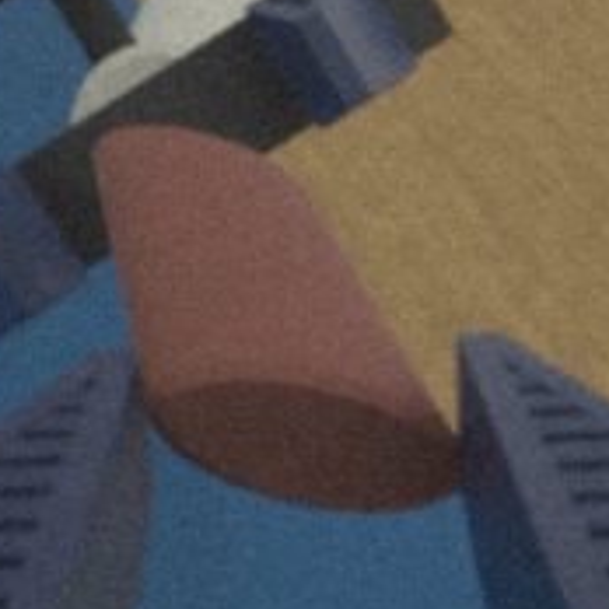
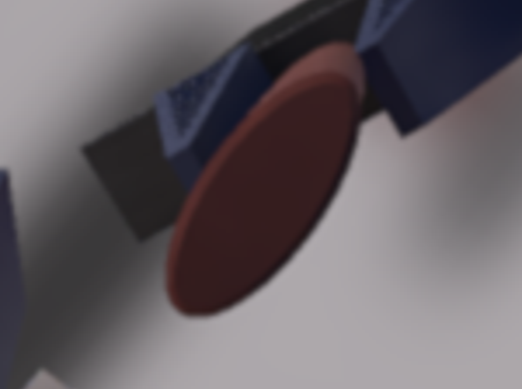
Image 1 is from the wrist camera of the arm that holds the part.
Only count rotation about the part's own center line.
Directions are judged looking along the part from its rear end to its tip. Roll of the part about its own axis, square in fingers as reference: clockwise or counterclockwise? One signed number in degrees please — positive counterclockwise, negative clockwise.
-25

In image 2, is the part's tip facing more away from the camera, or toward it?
toward

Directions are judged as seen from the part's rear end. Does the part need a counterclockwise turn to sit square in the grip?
yes

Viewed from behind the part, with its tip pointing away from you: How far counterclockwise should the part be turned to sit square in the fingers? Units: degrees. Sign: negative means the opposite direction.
25
